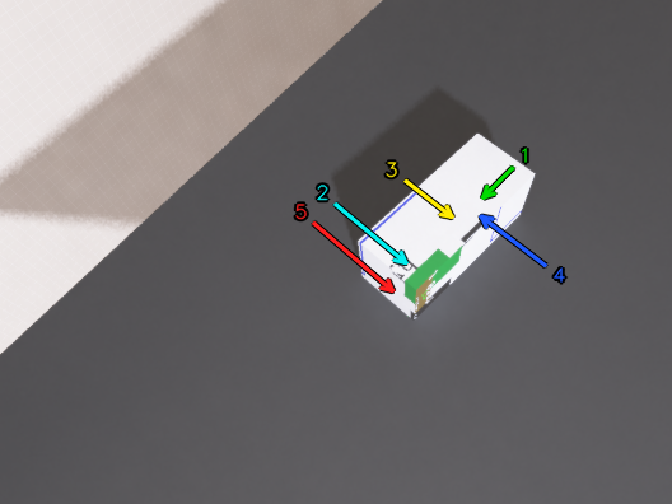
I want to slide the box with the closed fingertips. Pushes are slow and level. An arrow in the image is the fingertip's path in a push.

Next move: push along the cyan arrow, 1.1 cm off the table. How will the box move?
It slides, and turns counterclockwise by about 25° (seen from above).
